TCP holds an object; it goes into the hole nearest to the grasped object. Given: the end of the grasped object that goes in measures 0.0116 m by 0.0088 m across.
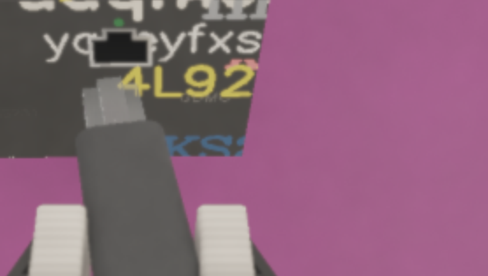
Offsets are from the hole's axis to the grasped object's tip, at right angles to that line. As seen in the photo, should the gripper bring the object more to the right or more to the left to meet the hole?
It should bring it more to the right.
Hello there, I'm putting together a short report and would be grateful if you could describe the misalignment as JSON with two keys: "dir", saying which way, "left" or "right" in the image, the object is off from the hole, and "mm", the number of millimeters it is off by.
{"dir": "left", "mm": 2}
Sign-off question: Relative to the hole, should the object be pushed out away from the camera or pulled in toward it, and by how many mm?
In toward the camera, 3 mm
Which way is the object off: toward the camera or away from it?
Away from the camera, 3 mm.
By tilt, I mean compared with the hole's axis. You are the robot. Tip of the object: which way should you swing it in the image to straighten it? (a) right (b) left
a
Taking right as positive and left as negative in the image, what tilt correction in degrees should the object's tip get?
9°
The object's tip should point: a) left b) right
b
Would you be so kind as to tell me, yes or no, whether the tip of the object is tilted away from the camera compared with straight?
Yes
